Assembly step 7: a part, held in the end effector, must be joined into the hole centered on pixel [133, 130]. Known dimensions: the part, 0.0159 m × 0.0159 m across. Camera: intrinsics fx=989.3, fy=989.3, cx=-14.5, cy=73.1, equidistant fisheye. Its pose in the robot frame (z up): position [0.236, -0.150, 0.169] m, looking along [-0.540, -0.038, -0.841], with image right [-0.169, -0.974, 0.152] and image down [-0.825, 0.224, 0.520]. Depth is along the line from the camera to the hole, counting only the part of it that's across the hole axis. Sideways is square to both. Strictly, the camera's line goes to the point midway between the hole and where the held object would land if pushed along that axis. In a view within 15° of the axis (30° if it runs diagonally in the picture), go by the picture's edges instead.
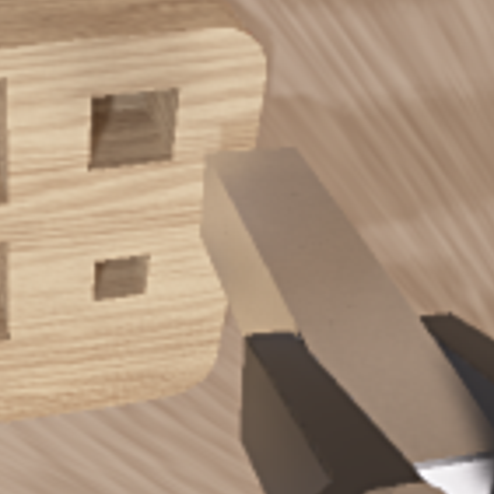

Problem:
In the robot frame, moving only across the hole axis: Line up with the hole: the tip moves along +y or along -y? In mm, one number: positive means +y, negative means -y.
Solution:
13.5

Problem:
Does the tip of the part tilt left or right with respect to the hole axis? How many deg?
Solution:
0.7° right

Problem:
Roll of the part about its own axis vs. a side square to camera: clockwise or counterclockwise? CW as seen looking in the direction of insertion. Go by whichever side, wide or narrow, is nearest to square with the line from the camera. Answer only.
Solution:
clockwise

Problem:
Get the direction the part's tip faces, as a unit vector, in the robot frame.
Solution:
[-0.23, -0.09, -0.97]

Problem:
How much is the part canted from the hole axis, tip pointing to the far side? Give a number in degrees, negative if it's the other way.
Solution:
14.1

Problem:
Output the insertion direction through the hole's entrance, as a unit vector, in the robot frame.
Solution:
[0.00, 0.00, -1.00]
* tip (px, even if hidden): (246, 190)
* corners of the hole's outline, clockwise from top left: (91, 96), (180, 87), (172, 160), (88, 171)
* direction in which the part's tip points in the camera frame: [-0.02, -0.34, 0.94]
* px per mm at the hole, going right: 5.3
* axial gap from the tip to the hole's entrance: 23.8 mm
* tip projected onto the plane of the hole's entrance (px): (201, 113)
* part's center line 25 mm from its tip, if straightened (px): (303, 290)
